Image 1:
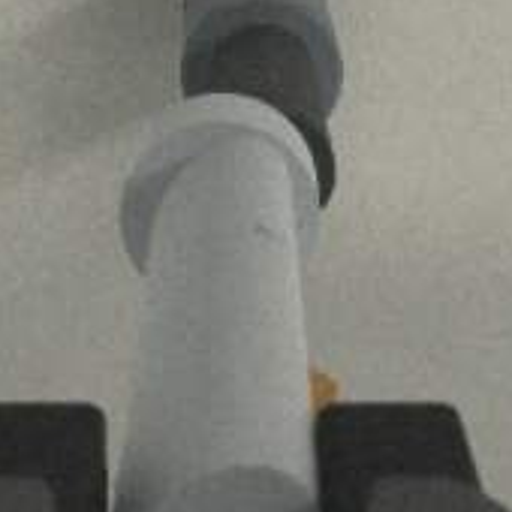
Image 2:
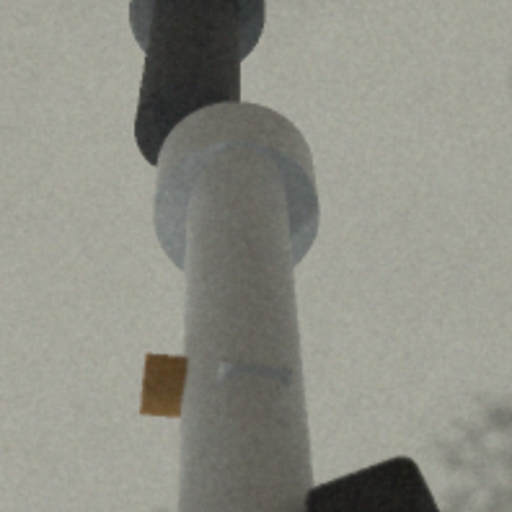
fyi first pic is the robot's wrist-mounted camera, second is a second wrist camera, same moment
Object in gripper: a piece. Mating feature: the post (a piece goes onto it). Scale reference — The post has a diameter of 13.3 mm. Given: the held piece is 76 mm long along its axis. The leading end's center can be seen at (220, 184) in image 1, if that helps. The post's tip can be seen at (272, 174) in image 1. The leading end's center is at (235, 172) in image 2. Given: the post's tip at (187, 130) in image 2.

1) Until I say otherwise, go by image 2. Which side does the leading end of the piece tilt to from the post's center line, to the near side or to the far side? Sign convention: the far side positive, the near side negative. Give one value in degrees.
-1

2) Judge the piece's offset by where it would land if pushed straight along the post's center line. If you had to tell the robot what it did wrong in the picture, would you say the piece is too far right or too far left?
I'd say it's too far right.

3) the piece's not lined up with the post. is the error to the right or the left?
to the right

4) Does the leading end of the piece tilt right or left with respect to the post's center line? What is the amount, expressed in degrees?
left, 1 degree

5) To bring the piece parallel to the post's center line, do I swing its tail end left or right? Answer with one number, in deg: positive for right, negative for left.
-1
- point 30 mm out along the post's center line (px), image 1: (283, 280)
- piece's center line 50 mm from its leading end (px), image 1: (214, 398)
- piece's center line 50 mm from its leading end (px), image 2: (243, 446)
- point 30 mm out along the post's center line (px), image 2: (177, 254)
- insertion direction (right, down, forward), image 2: [0.00, -0.31, 0.95]
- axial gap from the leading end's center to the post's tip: 11.1 mm
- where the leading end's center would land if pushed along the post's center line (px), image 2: (235, 130)
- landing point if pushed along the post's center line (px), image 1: (220, 150)
